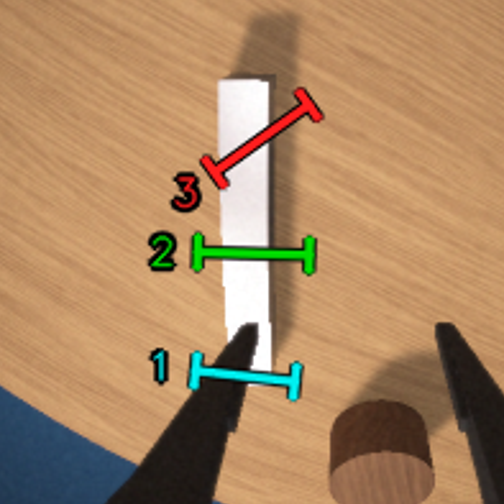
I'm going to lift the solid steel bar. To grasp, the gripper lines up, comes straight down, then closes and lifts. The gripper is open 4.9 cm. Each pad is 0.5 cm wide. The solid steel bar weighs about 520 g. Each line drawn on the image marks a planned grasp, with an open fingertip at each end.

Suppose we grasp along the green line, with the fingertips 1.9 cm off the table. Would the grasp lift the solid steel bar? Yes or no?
Yes
